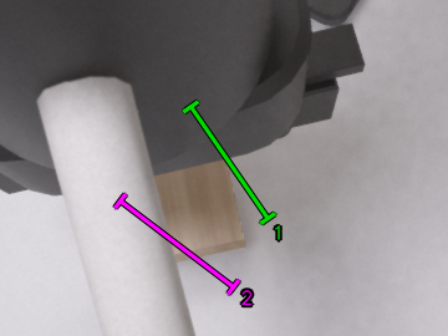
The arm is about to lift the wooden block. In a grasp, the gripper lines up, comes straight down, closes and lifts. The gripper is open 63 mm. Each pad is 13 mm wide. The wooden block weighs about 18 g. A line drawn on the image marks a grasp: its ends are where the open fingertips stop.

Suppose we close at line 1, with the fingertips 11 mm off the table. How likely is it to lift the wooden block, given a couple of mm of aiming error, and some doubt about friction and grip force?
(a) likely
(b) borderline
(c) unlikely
c
